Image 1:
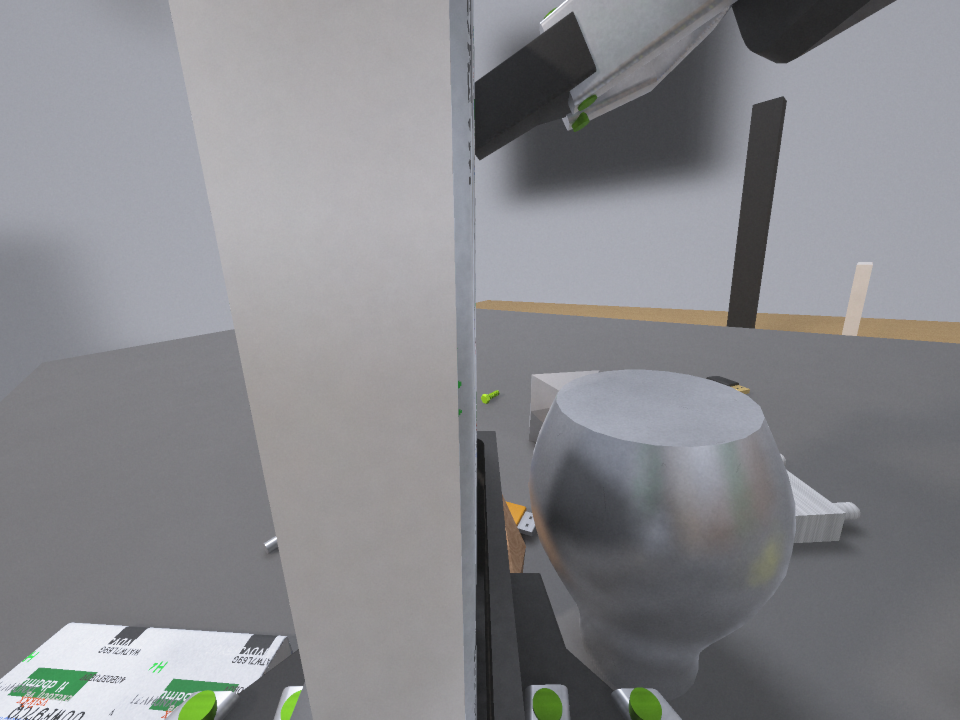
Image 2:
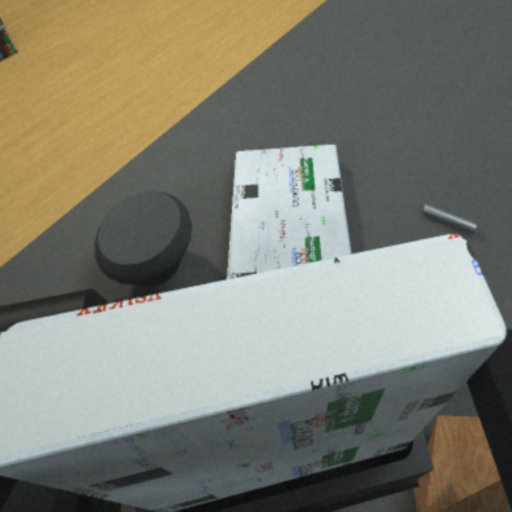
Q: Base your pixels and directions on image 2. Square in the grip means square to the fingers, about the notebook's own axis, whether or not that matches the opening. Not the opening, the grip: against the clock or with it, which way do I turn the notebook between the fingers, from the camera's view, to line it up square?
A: with
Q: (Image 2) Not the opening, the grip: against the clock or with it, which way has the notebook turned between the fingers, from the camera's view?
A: against
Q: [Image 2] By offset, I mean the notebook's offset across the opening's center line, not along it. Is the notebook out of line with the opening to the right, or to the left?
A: right
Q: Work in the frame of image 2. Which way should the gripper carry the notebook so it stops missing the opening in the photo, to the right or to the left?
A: It should carry it to the left.
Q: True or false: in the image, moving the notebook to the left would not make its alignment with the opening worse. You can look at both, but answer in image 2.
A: True
